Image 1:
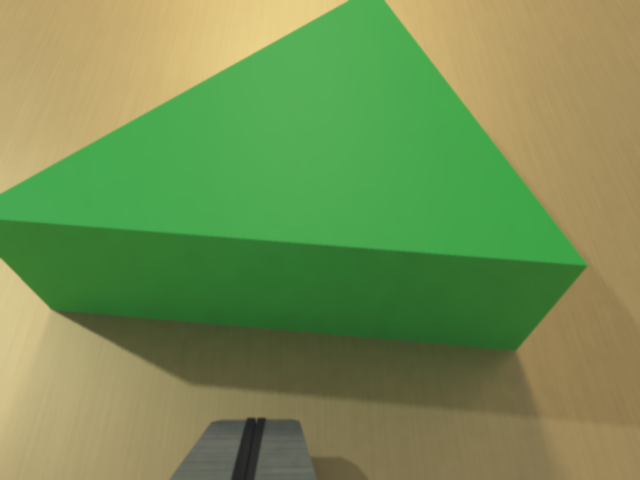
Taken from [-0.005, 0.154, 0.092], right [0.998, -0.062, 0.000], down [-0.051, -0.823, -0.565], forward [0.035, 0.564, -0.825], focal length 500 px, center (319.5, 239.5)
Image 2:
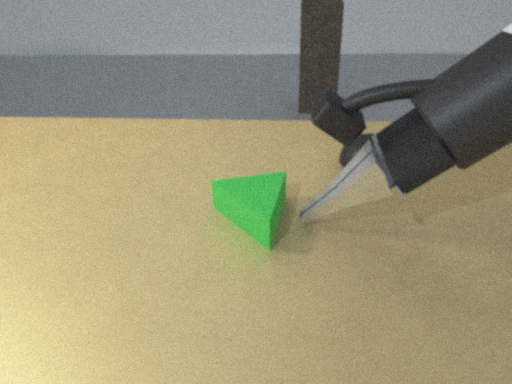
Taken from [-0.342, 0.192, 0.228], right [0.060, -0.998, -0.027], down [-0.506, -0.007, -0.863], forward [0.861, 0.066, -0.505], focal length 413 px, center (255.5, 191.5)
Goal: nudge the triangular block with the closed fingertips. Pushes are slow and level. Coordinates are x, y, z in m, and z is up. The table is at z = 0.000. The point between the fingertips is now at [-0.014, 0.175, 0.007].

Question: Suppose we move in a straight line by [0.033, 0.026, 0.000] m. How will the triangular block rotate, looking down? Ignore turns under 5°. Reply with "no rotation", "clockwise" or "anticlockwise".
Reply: anticlockwise

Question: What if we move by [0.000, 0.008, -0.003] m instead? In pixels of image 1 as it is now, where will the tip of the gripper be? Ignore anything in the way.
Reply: [259, 386]
